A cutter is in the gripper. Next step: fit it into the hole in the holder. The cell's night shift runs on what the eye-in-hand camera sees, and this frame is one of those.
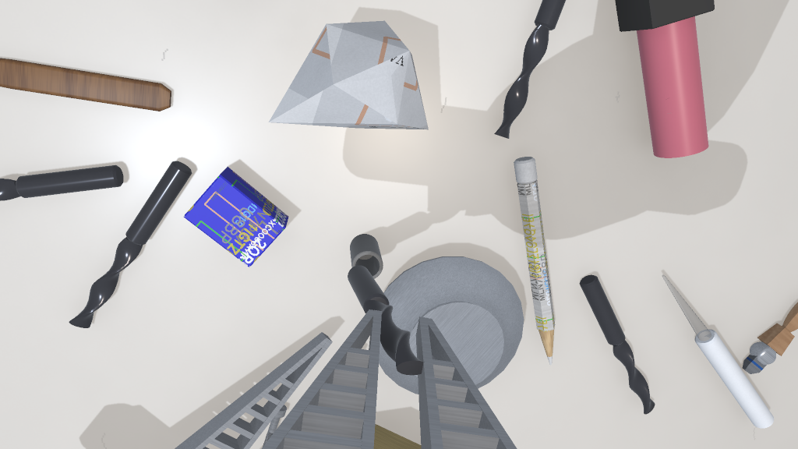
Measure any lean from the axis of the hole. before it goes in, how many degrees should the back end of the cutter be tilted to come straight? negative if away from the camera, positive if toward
-4.7°
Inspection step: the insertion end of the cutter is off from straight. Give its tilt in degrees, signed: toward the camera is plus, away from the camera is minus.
-4.7°
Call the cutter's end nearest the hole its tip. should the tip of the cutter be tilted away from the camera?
no
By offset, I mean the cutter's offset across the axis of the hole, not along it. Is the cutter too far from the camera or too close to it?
Too far from the camera, by 0.8 mm.
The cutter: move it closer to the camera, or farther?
Closer
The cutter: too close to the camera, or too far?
Too far
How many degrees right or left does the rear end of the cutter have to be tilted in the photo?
7.4° left.
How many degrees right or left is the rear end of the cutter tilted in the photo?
7.4° right.
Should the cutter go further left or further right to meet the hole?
right
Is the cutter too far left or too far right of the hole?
left
